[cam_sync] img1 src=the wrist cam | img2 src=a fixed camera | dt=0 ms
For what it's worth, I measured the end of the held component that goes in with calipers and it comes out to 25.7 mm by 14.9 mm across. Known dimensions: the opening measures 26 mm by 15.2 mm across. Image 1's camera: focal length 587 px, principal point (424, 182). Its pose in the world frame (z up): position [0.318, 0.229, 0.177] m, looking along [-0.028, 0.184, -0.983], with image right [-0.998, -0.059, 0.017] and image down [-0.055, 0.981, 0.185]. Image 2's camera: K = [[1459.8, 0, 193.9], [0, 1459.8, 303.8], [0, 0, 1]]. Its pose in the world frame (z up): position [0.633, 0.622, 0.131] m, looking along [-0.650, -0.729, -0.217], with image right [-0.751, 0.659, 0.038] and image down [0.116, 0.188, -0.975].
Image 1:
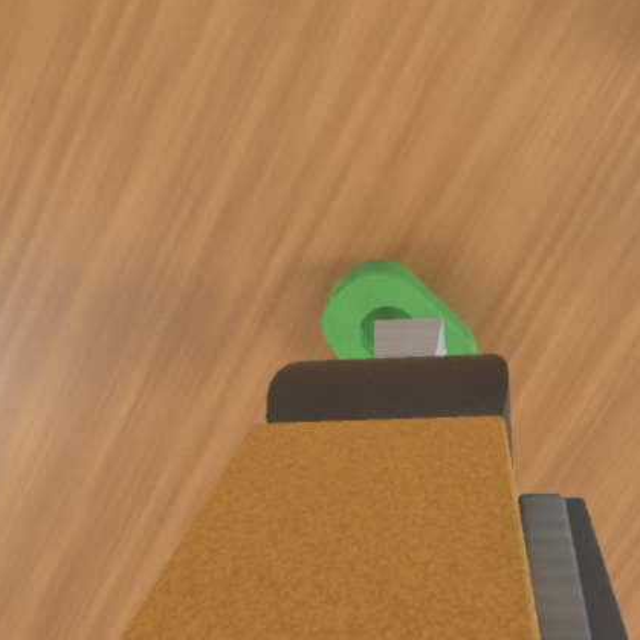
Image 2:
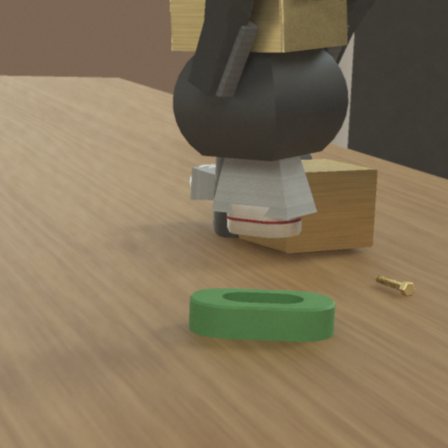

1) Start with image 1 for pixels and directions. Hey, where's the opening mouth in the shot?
(402, 347)
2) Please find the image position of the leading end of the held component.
(414, 373)
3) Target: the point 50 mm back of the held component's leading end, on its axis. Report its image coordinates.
(393, 534)
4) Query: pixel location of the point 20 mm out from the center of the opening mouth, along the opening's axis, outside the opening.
(401, 387)
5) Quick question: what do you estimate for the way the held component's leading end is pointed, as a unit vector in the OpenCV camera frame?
[0.05, -0.14, 0.99]
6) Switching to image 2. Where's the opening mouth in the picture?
(262, 297)
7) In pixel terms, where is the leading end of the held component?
(264, 232)
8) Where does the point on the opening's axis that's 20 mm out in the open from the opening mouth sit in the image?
(266, 235)
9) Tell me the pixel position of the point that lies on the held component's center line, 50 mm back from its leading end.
(259, 72)
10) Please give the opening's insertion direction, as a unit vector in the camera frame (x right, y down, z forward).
[-0.04, 0.98, 0.22]
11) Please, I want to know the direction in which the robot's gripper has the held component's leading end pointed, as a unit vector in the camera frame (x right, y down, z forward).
[0.04, 0.97, 0.23]
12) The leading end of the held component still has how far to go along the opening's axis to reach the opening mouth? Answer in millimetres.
20 mm
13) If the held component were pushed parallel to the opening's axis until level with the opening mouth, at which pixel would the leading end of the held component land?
(261, 294)
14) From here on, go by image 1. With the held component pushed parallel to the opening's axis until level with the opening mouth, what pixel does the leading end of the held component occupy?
(414, 334)
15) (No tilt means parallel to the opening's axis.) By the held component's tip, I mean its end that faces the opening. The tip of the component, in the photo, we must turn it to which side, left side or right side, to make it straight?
left
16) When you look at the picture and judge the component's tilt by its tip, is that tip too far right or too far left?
The tip is too far right.
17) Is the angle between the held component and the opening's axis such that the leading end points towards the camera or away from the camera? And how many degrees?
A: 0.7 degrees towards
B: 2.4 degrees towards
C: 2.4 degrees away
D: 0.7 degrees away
C
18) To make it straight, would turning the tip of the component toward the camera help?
Yes
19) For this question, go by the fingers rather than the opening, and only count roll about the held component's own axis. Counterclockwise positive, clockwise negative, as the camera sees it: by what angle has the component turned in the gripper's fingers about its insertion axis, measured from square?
3.6°
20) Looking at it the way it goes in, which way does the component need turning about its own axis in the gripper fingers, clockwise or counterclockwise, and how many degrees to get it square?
3.6° clockwise
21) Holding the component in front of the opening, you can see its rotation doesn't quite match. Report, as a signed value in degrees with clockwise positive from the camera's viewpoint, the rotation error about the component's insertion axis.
+41.1 degrees
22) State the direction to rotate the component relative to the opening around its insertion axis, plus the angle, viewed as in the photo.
counterclockwise, 41.1°
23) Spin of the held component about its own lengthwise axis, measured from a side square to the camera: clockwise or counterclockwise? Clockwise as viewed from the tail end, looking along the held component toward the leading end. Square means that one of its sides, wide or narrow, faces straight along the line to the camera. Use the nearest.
Counterclockwise
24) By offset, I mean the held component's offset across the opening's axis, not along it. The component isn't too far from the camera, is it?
No, it isn't.
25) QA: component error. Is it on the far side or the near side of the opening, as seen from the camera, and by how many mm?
Near side, 4 mm
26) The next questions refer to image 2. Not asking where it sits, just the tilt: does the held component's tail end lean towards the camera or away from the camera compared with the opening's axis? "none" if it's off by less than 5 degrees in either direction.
none
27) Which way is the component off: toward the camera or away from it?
Away from the camera, 5 mm.
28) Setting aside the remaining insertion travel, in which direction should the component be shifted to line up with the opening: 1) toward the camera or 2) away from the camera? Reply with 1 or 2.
1
